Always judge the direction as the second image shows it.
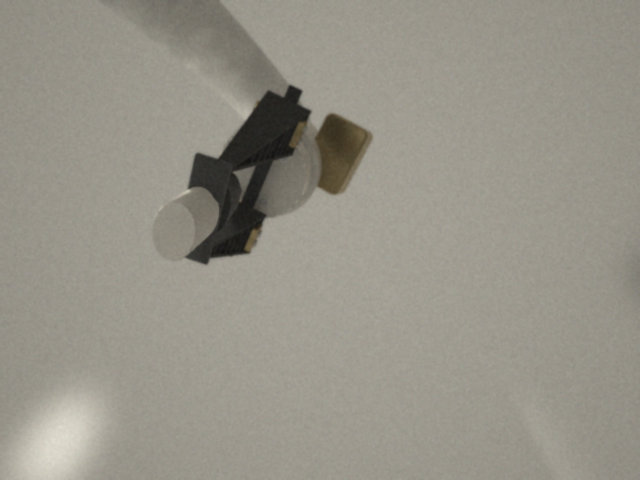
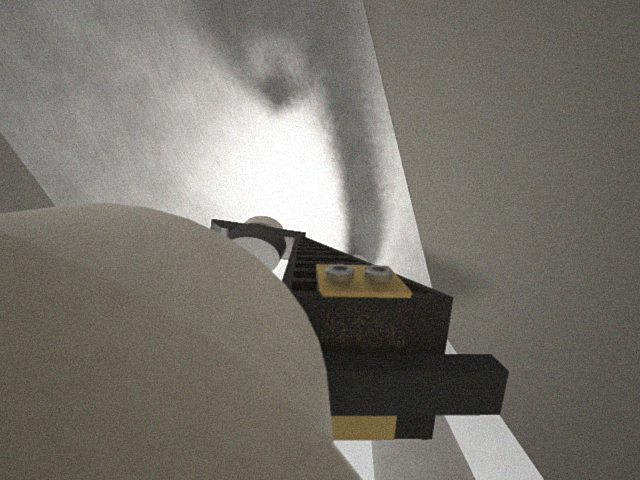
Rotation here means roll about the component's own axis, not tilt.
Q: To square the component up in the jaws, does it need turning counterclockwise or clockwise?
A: counterclockwise
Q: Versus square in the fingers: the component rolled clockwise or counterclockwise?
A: clockwise
